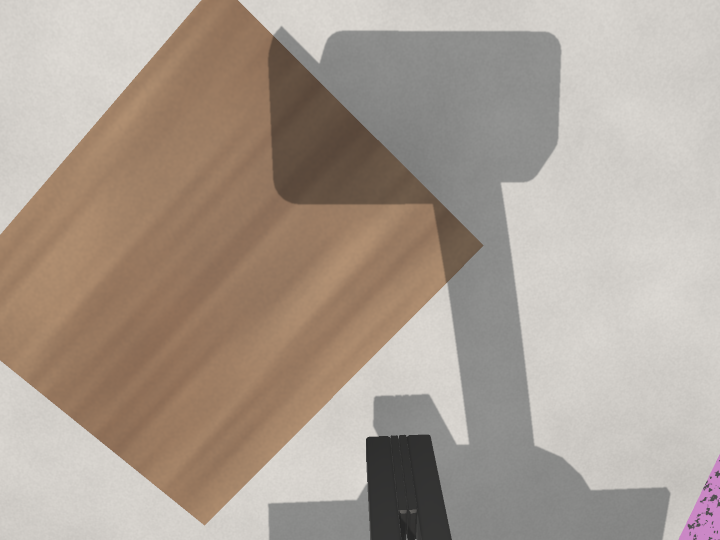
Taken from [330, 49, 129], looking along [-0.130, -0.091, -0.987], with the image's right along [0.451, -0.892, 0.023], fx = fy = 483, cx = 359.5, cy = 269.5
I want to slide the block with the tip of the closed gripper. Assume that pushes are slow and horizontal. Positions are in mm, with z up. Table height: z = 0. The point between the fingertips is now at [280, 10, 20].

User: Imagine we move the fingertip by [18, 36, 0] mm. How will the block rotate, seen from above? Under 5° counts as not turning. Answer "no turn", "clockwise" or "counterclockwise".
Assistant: no turn

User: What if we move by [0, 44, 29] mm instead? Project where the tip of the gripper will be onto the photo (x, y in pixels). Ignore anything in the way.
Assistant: [194, 431]

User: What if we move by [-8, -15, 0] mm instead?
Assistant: [434, 499]

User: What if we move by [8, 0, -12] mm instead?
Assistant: [408, 398]
